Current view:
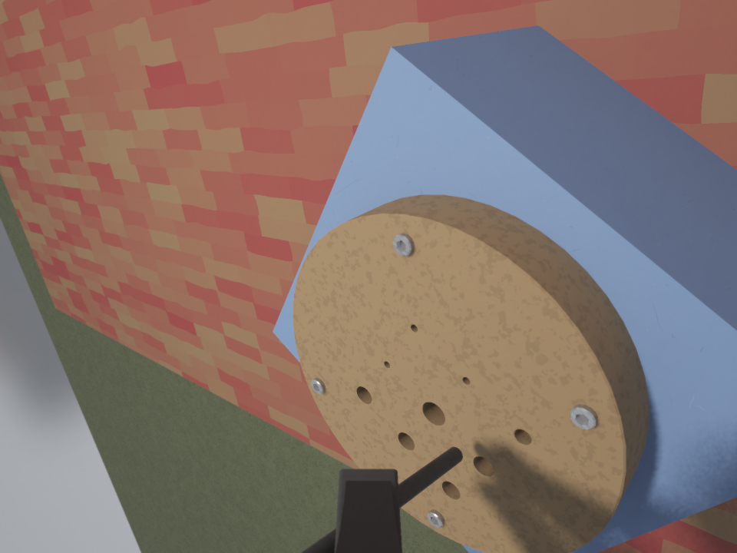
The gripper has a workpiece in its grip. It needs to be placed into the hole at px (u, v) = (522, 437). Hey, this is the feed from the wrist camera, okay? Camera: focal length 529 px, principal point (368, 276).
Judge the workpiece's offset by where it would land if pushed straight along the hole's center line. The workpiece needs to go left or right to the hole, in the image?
Right
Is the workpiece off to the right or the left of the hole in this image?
The left
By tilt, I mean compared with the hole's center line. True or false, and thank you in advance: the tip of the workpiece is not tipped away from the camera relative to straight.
False
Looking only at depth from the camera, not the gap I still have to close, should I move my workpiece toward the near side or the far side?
Toward the near side.
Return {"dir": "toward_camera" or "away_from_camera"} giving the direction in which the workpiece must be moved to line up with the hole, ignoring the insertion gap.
{"dir": "toward_camera"}
